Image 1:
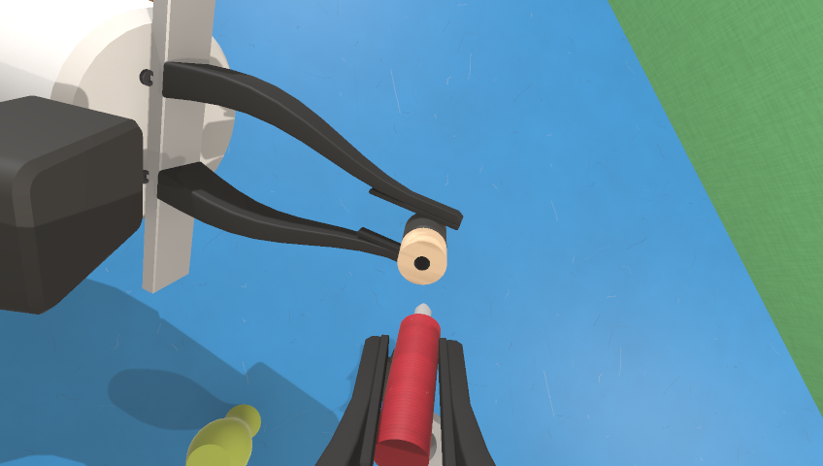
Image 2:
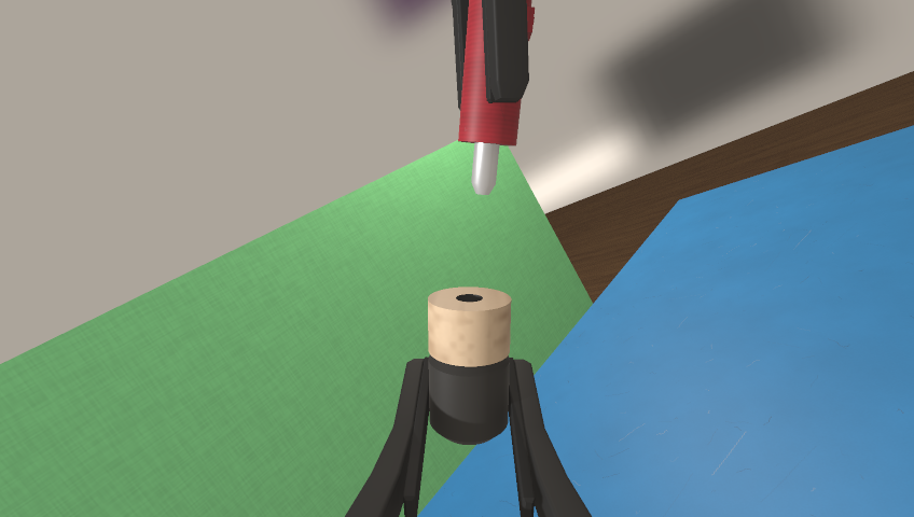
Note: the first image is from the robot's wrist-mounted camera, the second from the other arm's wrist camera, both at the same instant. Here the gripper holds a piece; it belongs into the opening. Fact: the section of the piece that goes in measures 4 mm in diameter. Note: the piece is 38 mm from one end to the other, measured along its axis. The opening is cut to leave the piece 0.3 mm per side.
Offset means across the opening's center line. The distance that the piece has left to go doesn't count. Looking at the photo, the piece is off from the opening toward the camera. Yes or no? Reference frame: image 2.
No
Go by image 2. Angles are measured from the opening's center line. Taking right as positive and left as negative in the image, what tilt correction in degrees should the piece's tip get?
5°
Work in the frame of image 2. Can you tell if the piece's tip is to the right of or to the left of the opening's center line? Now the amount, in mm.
right, 2.0 mm
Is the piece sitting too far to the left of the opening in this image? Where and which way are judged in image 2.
No
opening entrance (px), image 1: [422, 263]
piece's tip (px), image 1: [423, 307]
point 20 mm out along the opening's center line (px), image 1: [417, 304]
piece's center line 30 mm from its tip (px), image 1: [406, 414]
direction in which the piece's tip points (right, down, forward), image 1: [0.13, -0.47, 0.87]
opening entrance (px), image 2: [469, 297]
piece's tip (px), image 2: [482, 194]
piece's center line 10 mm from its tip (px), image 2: [488, 131]
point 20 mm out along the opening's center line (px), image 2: [470, 176]
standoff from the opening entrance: 17.1 mm
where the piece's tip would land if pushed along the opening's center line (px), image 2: [481, 294]
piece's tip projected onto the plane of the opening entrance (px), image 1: [426, 271]
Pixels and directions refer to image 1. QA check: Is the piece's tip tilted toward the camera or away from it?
The tip is tilted 4° toward the camera.
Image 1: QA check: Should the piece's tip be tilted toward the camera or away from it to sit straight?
The tip should be tilted 4° away from the camera.
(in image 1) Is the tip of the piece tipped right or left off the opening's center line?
right
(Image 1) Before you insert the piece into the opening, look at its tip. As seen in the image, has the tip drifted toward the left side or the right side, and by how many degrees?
The right side, 3 degrees
